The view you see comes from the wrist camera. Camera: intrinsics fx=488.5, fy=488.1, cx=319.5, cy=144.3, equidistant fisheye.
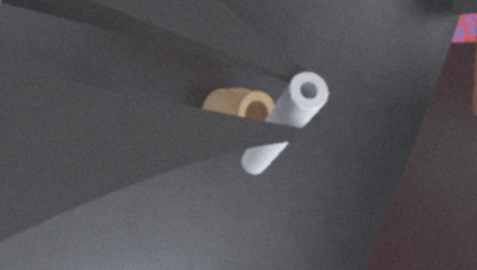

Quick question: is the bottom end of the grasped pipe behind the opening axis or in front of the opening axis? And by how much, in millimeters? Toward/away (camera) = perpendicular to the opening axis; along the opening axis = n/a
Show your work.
Tip at [254, 161], opening at [257, 115]
Gap along the axis ≈ 3.7 mm
Pushed straight in, it lands at [249, 161]
Its miss has a component of 4.0 px toward the viewer
Scale that way ≈ 1.52 px/mm
Offset = 4.0 / 1.52 = 2.6 mm
Answer: In front, 2.6 mm
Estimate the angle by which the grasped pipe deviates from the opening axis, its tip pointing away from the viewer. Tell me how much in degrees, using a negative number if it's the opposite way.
+30
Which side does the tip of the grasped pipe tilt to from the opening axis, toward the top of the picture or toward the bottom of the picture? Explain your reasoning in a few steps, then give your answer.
Tip at [254, 161]
50 mm back along its center line: [274, 135]
If it were straight, that would be at [325, 172]
The difference has a component of 32.9 px toward the top of the picture
At about 2.37 px/mm, that's 32.9 / 2.37 = 13.9 mm
Its rear end leans asin(13.9 / 50) = 16° that way, so its tip points toward the bottom of the picture
Answer: Down
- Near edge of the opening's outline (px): [246, 113]
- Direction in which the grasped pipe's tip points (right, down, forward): [-0.29, 0.25, 0.92]
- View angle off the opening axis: 39°
